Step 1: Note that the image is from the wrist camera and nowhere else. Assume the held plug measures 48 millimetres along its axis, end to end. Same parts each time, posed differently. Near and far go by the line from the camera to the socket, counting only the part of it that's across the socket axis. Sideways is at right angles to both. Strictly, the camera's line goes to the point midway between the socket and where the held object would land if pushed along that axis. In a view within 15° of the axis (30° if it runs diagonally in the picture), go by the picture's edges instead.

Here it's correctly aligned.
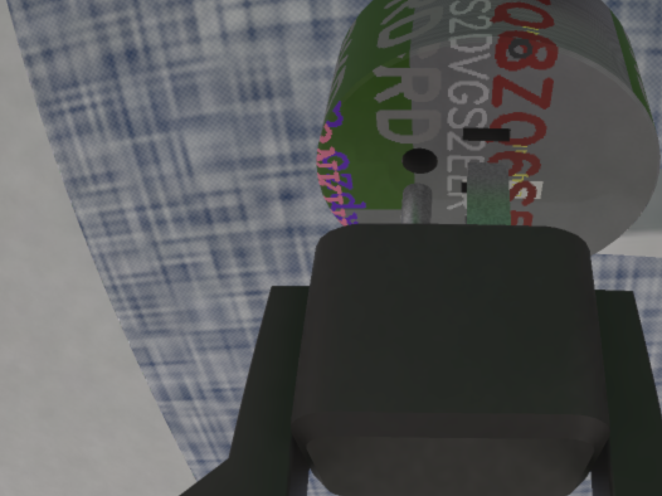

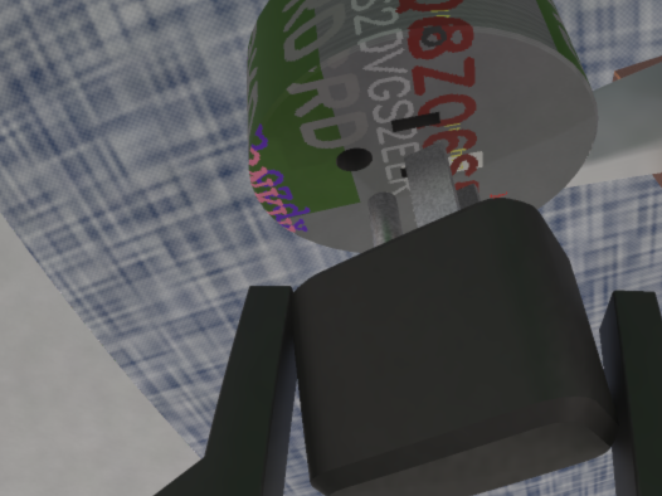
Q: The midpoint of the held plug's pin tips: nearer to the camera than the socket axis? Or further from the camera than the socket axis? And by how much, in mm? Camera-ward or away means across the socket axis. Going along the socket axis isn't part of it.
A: Further, 1 mm

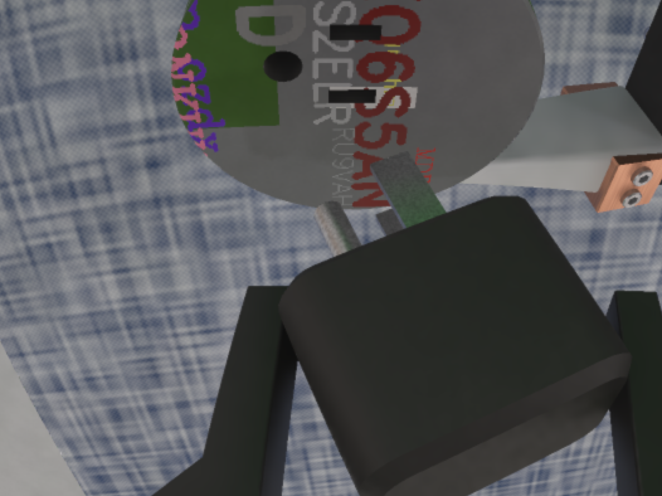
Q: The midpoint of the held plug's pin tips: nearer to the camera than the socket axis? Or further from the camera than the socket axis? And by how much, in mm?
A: Further, 16 mm

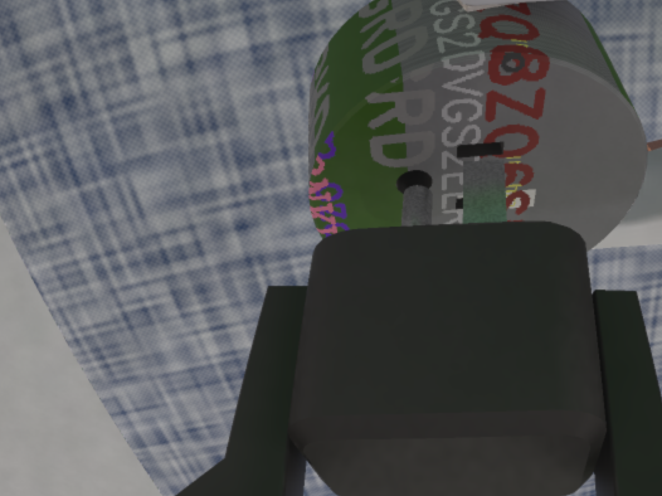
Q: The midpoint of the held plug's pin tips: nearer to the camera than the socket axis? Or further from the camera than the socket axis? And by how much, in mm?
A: Nearer, 2 mm

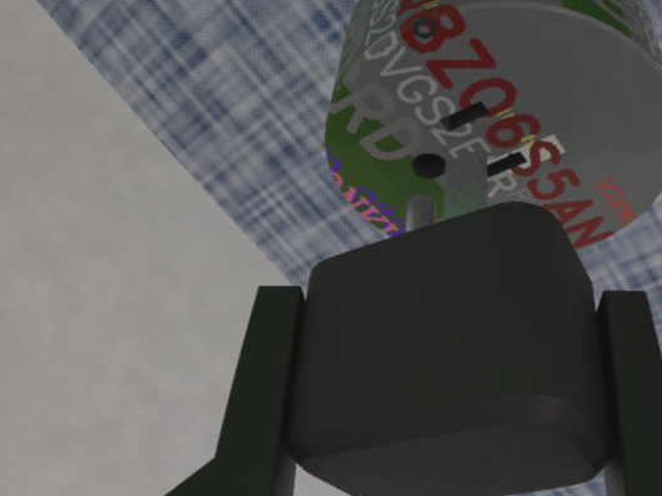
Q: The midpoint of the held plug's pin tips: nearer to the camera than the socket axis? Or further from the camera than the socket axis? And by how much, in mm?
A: Further, 2 mm

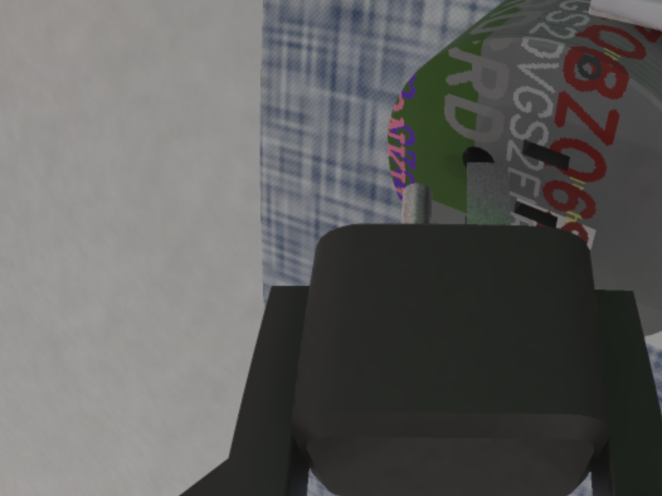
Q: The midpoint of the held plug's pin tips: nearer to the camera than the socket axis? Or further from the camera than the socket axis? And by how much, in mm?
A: Further, 7 mm

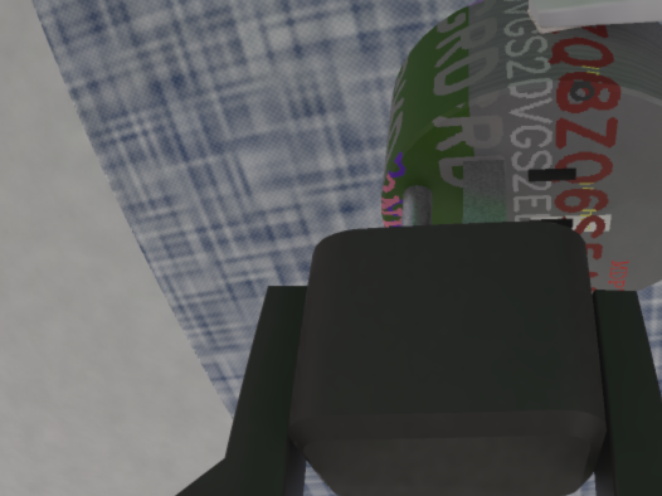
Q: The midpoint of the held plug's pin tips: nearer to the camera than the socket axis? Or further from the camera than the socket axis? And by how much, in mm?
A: Nearer, 3 mm

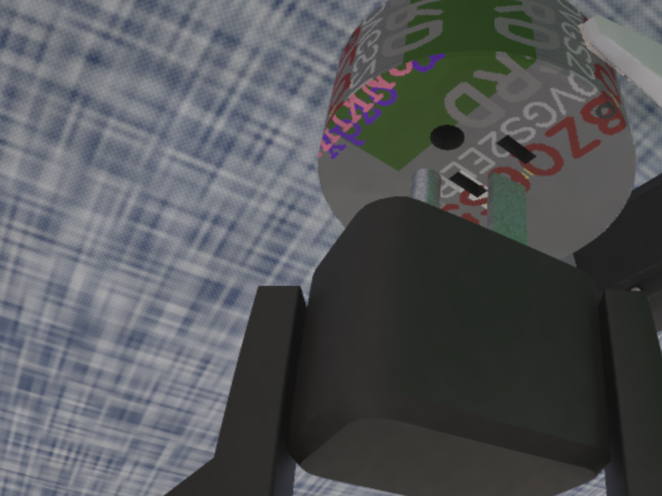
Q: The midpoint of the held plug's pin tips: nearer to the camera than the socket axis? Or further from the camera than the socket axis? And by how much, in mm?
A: Nearer, 5 mm
